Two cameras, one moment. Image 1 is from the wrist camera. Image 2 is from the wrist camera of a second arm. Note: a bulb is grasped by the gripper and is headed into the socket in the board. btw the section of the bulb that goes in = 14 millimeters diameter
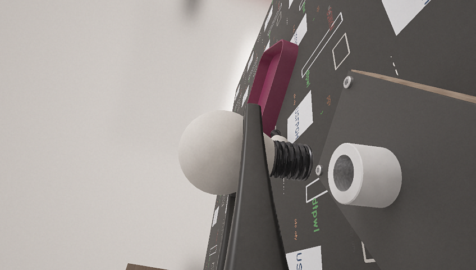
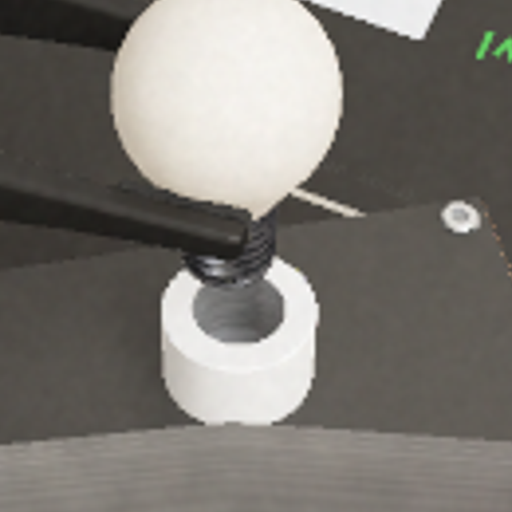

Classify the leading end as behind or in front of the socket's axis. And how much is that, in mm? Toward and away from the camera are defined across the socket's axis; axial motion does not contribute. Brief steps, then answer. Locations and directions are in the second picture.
The second picture: leading end at (228, 253), socket at (238, 308)
The first picture: leading end at (305, 162), socket at (342, 172)
Let g be the gap along the axis, d the offset away from the second picture's camera, and s the offset to the right in the second picture
s ≈ -1.6 mm
In the second picture it looks 7.7 mm out along the axis: 0.63 g + 0.77 d = 7.7
In the first picture it looks -2.1 mm across the axis (down is positive): 0.77 d - 0.64 s = -2.1
Solving: g = 17.2 mm, d = -4.1 mm
=> In front, 4.1 mm

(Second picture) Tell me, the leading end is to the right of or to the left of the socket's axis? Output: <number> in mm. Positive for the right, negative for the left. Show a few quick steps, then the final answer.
Leading end at (228, 253), socket at (238, 308)
Gap along the axis ≈ 17.3 mm
Pushed straight in, it lands at (227, 329)
Its miss has a component of 10.9 px to the left
Scale that way ≈ 6.61 px/mm
Offset = 10.9 / 6.61 = 1.6 mm
=> -1.6
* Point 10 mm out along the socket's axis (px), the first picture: (318, 170)
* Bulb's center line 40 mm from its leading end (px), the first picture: (196, 148)
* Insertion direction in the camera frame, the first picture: [0.99, 0.12, 0.11]
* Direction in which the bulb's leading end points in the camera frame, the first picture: [0.98, 0.14, 0.13]
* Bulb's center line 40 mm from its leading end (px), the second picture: (226, 44)
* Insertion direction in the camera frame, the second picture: [-0.01, 0.59, 0.80]
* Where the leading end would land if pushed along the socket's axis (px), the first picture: (348, 167)
